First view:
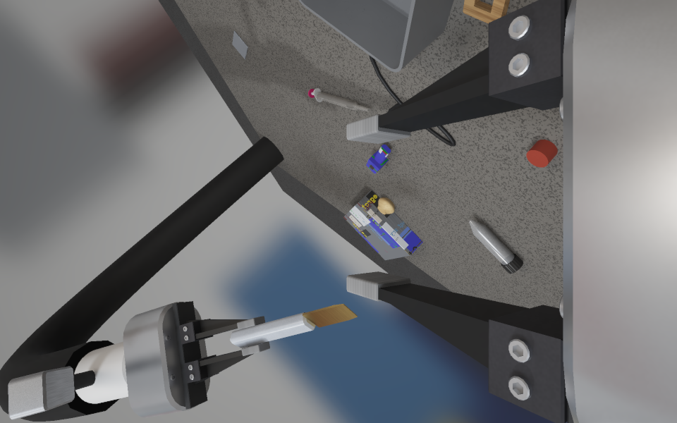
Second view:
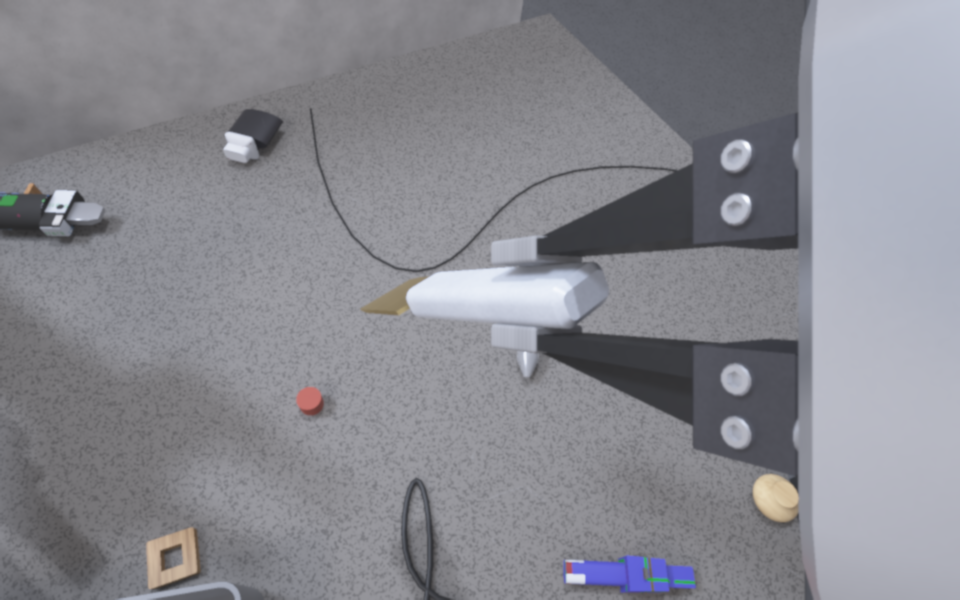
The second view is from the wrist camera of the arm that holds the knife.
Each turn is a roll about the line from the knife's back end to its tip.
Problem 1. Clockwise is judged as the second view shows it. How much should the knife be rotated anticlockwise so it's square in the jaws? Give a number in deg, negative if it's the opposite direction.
-28.7
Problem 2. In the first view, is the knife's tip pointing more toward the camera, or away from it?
toward
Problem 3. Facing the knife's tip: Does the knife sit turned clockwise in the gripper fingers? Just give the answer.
yes
